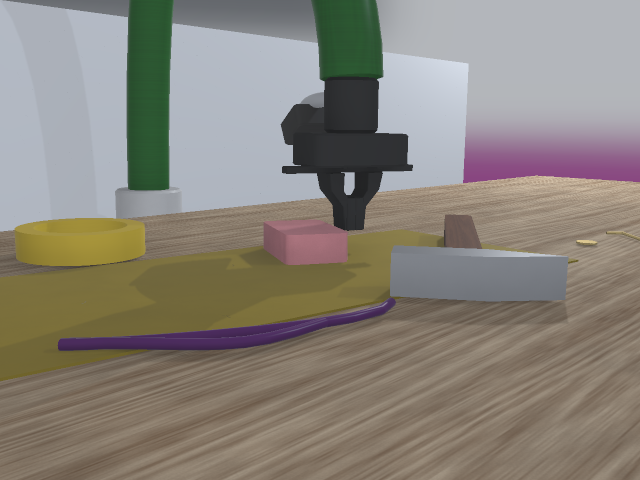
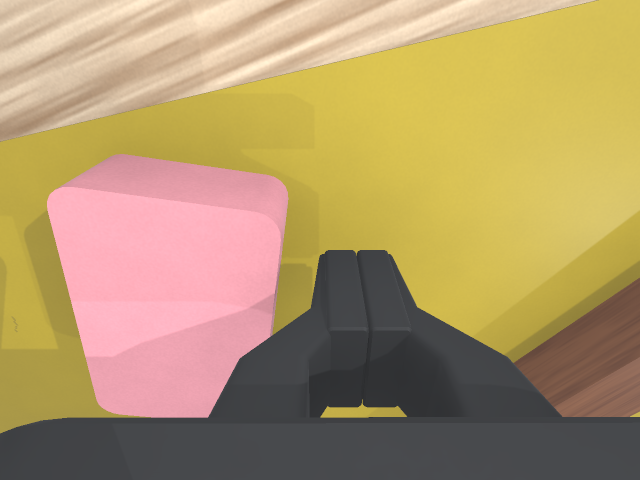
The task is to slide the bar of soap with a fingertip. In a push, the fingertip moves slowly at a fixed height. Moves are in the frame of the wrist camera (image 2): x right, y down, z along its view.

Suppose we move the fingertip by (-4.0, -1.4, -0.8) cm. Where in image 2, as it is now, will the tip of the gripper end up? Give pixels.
(202, 238)

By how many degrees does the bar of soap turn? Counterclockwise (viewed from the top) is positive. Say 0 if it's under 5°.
32

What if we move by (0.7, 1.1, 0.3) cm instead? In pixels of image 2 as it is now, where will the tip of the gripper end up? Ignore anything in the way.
(376, 321)
